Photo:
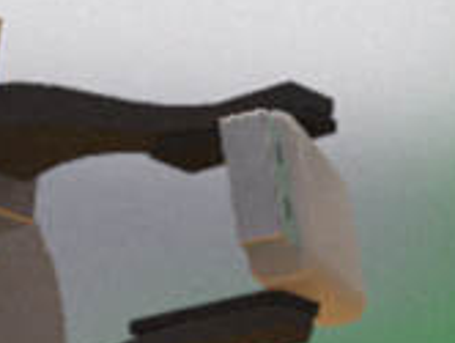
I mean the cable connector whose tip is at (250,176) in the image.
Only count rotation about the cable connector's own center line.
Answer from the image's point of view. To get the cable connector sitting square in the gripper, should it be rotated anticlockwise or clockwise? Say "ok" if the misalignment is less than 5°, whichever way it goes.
clockwise
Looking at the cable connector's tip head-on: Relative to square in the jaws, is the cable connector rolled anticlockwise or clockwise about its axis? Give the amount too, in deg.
anticlockwise, 13°
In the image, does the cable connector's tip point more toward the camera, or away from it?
toward
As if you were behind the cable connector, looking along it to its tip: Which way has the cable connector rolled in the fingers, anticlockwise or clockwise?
clockwise
